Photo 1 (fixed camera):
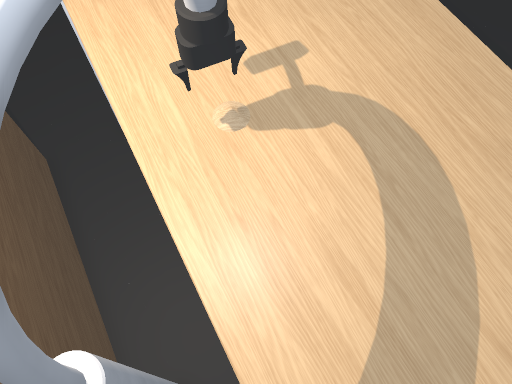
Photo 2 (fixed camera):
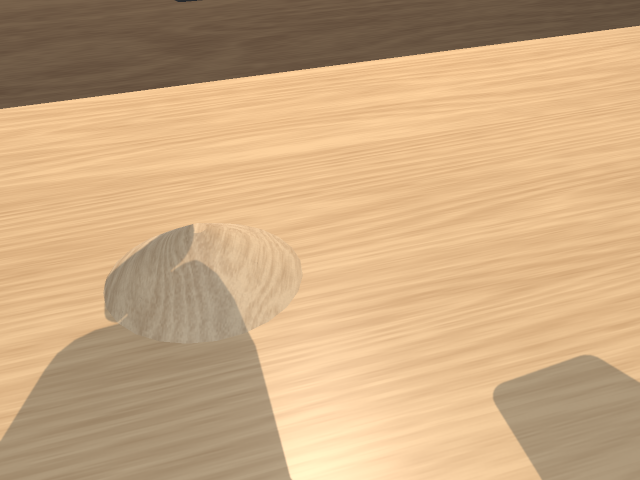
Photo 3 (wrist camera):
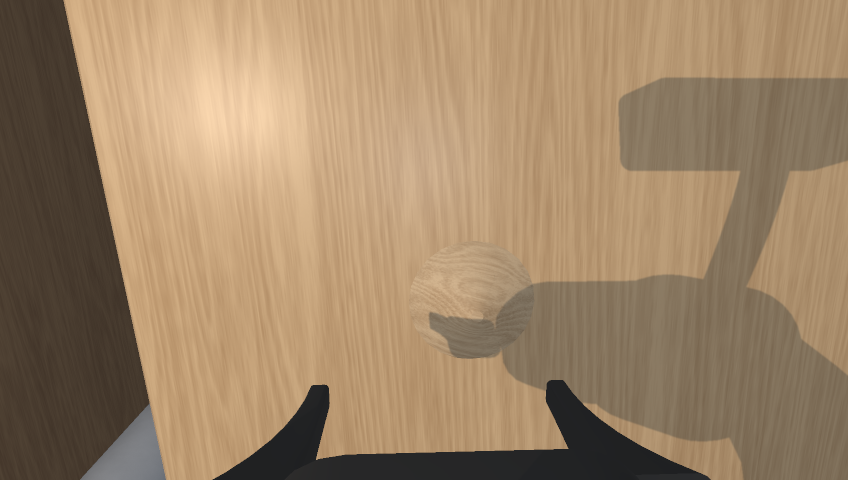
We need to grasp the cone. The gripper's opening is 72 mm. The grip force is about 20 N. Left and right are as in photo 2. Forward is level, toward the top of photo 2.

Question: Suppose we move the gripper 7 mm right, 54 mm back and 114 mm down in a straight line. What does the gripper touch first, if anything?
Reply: The cone
